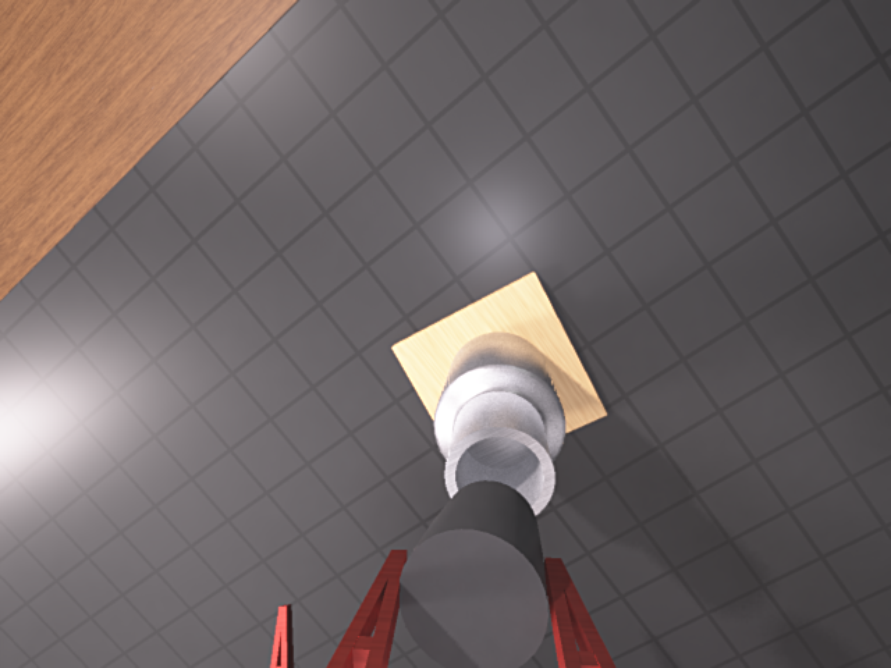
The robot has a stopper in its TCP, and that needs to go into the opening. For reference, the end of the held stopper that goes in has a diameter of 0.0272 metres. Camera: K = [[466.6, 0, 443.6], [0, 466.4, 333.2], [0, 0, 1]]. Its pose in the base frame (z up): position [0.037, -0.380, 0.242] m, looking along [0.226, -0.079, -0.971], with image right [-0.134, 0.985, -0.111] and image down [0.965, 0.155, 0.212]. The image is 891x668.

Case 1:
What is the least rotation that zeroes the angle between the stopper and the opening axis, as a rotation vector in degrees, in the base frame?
[-7, 8, 0]
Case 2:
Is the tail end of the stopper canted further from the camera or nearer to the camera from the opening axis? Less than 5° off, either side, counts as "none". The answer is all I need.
Nearer
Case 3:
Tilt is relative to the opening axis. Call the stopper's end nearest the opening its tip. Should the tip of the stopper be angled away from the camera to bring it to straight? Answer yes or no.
no
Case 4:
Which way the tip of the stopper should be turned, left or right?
It should be turned to the left.
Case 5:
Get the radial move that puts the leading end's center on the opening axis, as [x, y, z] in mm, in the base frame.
[1.9, 2.8, 0.0]
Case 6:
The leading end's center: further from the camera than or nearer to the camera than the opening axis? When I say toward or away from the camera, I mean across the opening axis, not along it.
Nearer
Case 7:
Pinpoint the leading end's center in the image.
[490, 526]
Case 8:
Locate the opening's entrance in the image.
[499, 477]
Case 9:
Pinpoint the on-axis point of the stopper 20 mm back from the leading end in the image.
[479, 569]
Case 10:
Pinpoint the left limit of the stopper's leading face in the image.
[444, 522]
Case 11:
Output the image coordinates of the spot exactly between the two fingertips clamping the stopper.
[475, 561]
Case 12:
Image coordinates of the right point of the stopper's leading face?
[538, 531]
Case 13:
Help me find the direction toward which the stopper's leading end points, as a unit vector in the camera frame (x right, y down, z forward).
[0.21, -0.05, 0.98]
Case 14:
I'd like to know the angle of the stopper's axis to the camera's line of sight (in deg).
26
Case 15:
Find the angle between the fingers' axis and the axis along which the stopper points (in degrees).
14
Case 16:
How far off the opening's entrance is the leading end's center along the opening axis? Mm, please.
28.8 mm
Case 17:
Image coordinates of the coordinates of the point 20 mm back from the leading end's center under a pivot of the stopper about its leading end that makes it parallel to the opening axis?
[488, 583]
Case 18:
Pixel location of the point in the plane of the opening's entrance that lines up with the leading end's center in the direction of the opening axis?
[491, 470]
